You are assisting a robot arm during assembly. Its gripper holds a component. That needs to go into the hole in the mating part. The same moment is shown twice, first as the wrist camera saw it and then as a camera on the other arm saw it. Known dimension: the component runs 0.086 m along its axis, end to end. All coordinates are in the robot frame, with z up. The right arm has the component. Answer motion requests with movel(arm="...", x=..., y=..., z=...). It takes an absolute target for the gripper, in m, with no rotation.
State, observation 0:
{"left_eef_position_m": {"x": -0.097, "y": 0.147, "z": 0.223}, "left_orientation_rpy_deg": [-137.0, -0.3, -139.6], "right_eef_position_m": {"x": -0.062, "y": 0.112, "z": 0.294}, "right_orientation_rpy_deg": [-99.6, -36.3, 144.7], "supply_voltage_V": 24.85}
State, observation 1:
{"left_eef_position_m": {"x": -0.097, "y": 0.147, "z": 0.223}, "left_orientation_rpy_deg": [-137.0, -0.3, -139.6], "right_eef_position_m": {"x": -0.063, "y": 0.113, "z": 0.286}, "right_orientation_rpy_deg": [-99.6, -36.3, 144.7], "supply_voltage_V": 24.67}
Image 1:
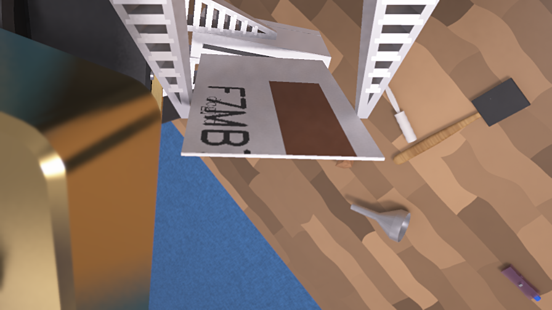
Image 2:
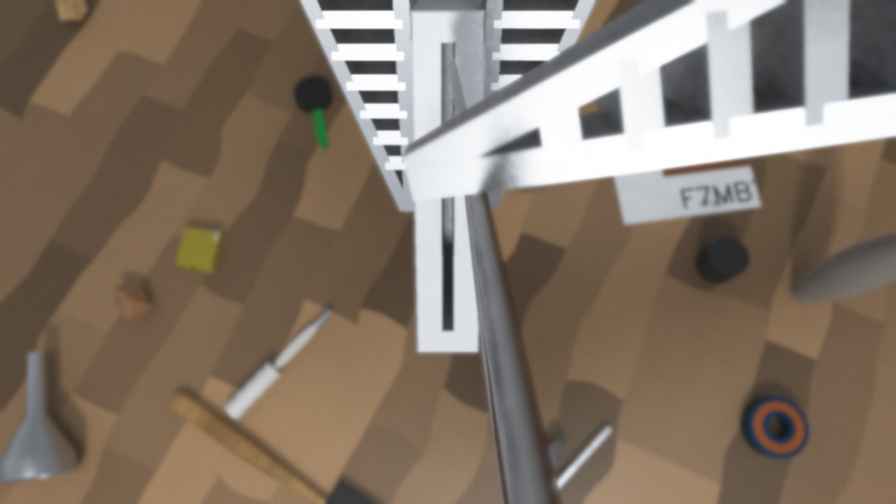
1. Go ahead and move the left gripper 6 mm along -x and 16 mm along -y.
movel(arm="left", x=-0.103, y=0.131, z=0.223)
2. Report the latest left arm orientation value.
[-137.0, -0.3, -139.6]
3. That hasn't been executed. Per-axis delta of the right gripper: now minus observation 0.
{"x": -0.001, "y": 0.001, "z": -0.008}
